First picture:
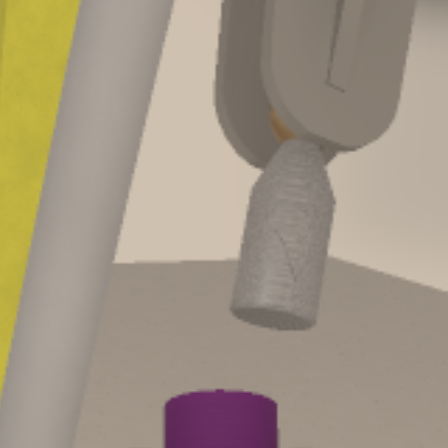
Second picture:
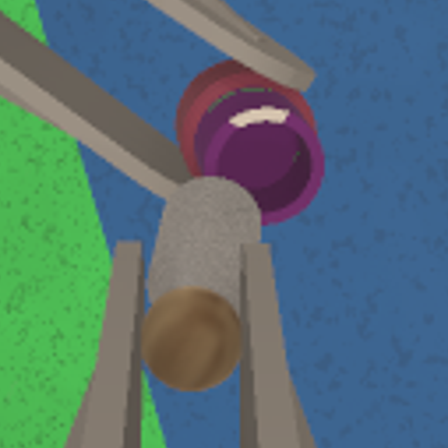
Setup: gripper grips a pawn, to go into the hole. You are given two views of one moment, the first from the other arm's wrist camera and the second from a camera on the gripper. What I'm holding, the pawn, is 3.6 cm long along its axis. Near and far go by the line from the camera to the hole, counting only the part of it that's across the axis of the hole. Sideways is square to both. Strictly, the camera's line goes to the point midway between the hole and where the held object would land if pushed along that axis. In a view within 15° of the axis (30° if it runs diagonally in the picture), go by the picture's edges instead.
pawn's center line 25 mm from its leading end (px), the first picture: (300, 152)

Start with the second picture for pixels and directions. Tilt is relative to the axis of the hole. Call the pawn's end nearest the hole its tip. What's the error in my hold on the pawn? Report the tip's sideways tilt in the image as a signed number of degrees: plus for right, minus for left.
12°

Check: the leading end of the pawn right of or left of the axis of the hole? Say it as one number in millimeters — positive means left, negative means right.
8.9
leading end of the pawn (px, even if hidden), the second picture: (212, 221)
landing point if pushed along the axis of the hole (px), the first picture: (273, 395)
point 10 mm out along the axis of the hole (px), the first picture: (221, 339)
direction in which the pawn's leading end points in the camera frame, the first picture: [-0.18, 0.95, -0.27]
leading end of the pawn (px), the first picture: (272, 319)
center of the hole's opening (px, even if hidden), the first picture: (220, 407)
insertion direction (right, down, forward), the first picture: [-0.01, 0.92, -0.39]
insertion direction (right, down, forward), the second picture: [-0.10, -0.19, 0.98]
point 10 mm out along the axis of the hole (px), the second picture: (277, 190)
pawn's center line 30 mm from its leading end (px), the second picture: (192, 335)
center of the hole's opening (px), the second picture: (264, 167)
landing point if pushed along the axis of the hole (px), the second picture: (201, 194)

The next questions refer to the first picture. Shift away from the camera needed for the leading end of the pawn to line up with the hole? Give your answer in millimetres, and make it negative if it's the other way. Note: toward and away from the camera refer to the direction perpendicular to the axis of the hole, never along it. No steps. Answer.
5.2

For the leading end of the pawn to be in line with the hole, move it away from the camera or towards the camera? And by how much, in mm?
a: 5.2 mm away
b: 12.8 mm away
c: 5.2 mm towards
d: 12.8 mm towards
a

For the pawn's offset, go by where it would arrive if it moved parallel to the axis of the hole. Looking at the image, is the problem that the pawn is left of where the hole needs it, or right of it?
It's right of it.

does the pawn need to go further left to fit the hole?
yes
